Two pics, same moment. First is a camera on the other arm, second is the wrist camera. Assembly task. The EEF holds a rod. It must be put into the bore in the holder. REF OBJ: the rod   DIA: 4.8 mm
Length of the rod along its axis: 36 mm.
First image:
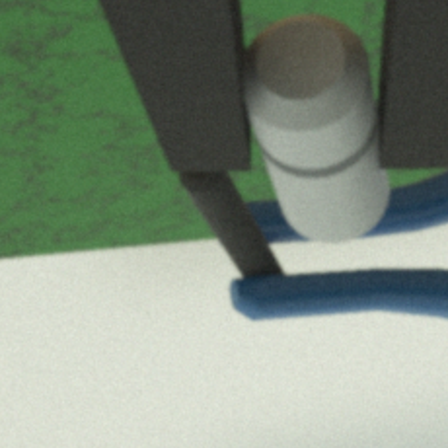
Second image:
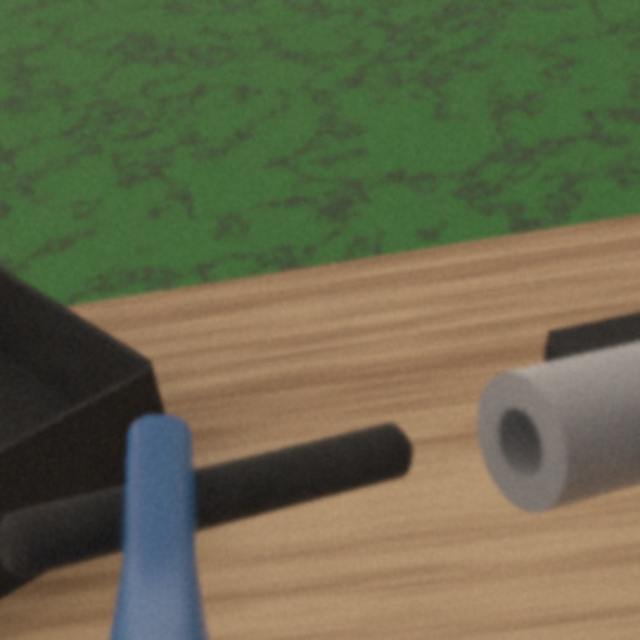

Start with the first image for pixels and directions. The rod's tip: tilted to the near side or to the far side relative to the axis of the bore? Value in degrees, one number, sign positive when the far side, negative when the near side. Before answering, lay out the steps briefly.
Tip at [198, 167]
20 mm back along its center line: [248, 249]
If it were straight, that would be at [235, 246]
The difference has a component of 7.3 px to the near side
At about 7.77 px/mm, that's 7.3 / 7.77 = 0.9 mm
Its rear end leans asin(0.9 / 20) = 3° that way, so its tip points to the far side
So: 3

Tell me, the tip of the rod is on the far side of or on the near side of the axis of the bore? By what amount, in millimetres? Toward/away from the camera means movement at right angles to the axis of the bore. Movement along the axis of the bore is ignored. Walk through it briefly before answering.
The first image: tip at [198, 167], bore at [334, 192]
The second image: tip at [402, 448], bore at [519, 442]
Let g be the gap along the axis, d the offset away from the first image's camera, and s the offset to the right in the first image
s ≈ -11.9 mm
In the first image it looks -6.0 mm out along the axis: 0.45 g - 0.89 d - 0.09 s = -6.0
In the second image it looks 9.5 mm out along the axis: 0.82 g + 0.39 d - 0.41 s = 9.5
Solving: g = 1.5 mm, d = 8.7 mm
So: Far side, 8.7 mm

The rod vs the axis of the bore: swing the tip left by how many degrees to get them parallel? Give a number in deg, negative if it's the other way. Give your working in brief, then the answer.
Tip at [198, 167]
20 mm back along its center line: [248, 249]
If it were straight, that would be at [235, 246]
The difference has a component of 11.3 px right
At about 8.54 px/mm, that's 11.3 / 8.54 = 1.3 mm
Its rear end leans asin(1.3 / 20) = 4° that way, so its tip points left
So: -4
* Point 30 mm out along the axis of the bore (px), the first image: [362, 302]
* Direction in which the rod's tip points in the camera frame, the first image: [-0.20, -0.29, -0.94]
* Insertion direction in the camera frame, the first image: [-0.12, -0.27, -0.95]
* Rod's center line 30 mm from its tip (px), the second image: [79, 529]
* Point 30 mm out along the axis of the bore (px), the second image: [156, 532]
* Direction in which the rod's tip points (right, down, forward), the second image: [0.86, -0.15, 0.49]
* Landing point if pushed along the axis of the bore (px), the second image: [415, 444]
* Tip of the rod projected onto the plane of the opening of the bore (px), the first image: [195, 160]

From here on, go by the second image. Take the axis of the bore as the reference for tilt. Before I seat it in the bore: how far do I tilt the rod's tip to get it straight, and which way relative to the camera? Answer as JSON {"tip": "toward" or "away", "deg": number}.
{"tip": "toward", "deg": 5}
